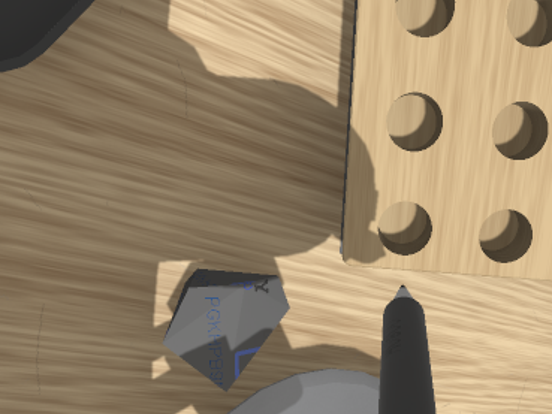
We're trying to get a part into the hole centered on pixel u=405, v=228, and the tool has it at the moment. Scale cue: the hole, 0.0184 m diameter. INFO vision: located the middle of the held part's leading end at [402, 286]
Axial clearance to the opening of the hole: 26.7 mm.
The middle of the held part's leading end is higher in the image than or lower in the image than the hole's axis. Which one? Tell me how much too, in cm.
lower, 1.3 cm

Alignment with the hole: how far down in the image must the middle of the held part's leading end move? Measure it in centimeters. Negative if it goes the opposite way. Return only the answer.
-1.3

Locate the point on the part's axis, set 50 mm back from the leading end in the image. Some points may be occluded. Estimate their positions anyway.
[405, 352]

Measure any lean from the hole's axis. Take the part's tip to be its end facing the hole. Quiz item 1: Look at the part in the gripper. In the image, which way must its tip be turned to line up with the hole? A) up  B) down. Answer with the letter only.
B

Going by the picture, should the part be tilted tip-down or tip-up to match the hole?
tip-down

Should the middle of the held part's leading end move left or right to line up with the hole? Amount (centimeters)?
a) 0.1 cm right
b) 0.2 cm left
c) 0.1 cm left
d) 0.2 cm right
d

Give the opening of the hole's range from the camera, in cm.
22.2 cm

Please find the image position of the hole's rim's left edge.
[378, 228]

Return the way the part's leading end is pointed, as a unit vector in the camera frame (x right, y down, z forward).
[0.02, -0.37, 0.93]

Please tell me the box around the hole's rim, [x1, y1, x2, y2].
[378, 201, 432, 255]

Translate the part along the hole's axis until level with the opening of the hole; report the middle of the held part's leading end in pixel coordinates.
[399, 267]
